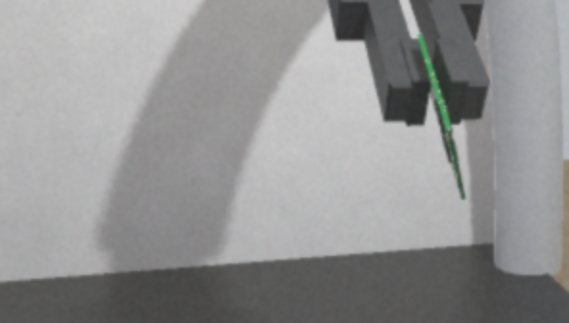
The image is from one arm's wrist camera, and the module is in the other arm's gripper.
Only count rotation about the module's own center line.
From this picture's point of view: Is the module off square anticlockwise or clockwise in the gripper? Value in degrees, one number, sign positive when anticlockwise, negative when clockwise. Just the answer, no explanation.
17.3
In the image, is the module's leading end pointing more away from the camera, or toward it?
Toward
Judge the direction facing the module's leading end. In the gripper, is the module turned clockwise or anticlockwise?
Anticlockwise
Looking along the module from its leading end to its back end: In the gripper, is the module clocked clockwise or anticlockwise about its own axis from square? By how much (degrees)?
Anticlockwise, 17.3°
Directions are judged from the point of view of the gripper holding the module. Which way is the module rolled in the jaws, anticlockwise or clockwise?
Clockwise
